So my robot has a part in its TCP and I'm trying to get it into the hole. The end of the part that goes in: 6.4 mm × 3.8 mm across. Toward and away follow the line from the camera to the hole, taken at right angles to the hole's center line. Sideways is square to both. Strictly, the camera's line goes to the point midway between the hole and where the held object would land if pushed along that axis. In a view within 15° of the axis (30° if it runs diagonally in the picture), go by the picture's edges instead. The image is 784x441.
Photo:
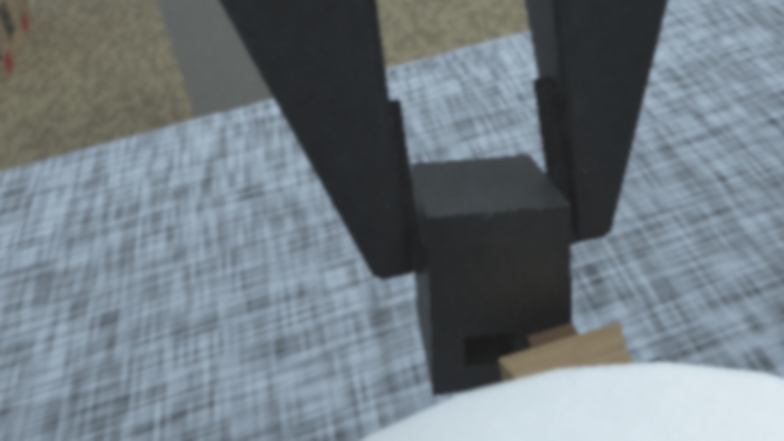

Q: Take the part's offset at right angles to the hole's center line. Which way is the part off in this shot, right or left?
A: It's off to the right.
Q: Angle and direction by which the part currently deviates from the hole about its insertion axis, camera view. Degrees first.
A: 10° counterclockwise
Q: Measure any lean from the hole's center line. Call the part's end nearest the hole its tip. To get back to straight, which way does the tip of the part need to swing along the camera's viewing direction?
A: Away from the camera
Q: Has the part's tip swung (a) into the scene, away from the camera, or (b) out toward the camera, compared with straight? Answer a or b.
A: b
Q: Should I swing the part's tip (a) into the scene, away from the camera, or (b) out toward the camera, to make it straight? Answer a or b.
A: a
